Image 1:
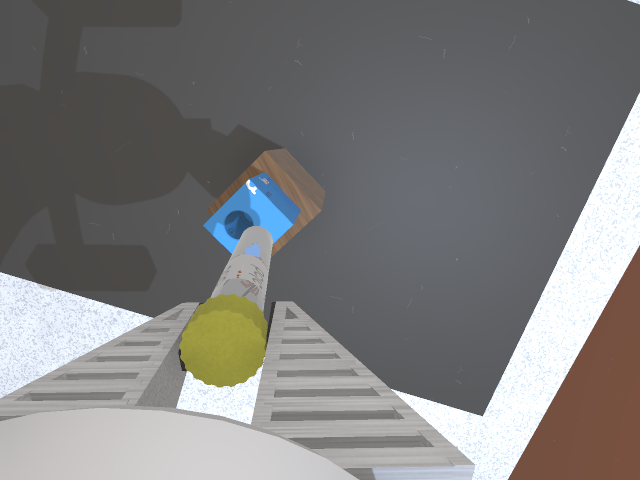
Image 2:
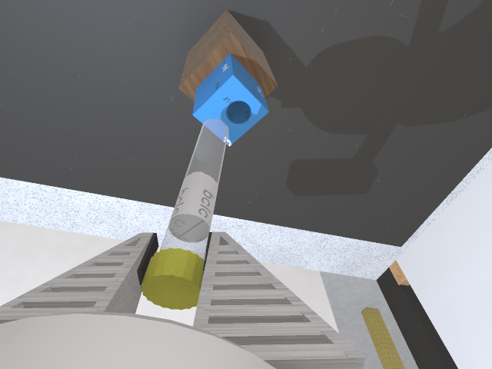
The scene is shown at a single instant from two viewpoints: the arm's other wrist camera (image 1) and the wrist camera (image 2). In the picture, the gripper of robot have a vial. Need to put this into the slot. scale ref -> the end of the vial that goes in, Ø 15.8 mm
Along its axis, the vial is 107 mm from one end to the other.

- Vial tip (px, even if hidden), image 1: (256,241)
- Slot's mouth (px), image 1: (238,225)
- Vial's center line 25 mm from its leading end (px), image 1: (252,254)
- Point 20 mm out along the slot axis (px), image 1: (229,233)
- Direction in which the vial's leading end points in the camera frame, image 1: [-0.08, -0.23, 0.97]
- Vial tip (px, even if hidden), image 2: (215,129)
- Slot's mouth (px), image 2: (238,113)
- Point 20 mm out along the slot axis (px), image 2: (240,127)
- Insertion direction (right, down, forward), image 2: [-0.08, -0.61, 0.79]
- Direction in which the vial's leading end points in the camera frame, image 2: [0.05, -0.62, 0.78]
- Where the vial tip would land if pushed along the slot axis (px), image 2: (215,110)
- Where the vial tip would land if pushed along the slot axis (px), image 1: (266,229)
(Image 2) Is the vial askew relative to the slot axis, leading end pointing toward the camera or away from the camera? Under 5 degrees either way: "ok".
ok
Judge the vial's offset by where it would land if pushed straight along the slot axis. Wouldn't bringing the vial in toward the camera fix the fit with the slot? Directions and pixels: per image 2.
No
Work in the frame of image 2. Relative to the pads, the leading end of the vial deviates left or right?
Right
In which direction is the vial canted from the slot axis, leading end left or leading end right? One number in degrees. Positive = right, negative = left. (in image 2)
7.1
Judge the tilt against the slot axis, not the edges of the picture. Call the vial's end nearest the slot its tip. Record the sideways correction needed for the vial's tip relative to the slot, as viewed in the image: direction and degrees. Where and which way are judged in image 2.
Left, 7.1°
